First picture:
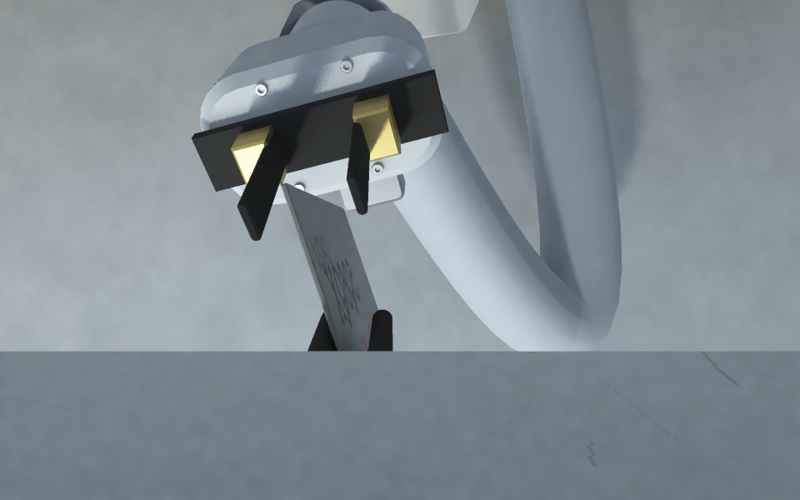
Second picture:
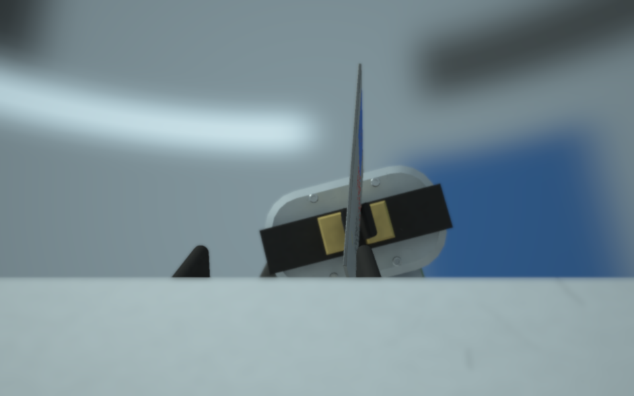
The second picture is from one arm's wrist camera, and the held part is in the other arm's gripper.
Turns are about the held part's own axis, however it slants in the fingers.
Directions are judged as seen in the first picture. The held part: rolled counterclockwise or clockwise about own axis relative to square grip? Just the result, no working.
Counterclockwise

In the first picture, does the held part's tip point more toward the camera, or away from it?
Away

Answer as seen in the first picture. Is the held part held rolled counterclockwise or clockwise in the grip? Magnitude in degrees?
Counterclockwise, 18.8 degrees

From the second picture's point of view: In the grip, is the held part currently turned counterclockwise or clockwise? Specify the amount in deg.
Clockwise, 18.8 degrees
